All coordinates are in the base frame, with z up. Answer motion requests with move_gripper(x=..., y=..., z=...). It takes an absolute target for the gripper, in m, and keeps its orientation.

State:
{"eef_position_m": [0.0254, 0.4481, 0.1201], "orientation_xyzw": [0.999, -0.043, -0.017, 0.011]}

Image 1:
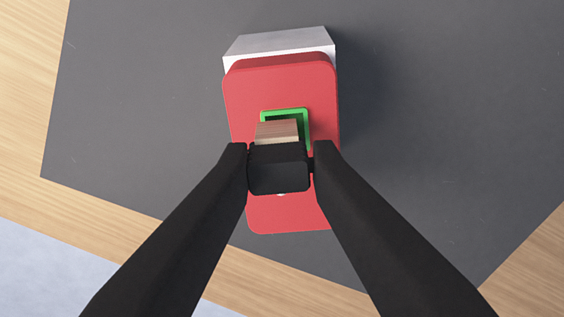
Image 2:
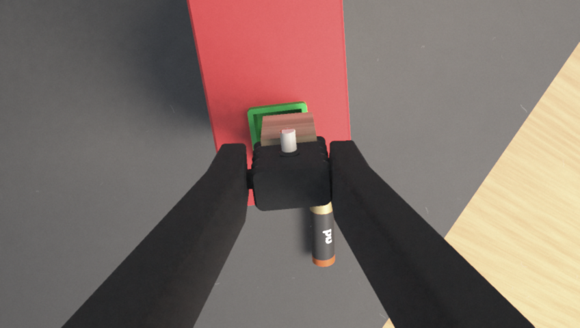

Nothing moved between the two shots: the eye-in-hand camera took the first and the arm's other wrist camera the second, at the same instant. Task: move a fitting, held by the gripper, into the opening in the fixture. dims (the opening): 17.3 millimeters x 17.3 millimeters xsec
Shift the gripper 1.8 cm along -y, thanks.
move_gripper(x=0.0254, y=0.4301, z=0.1201)
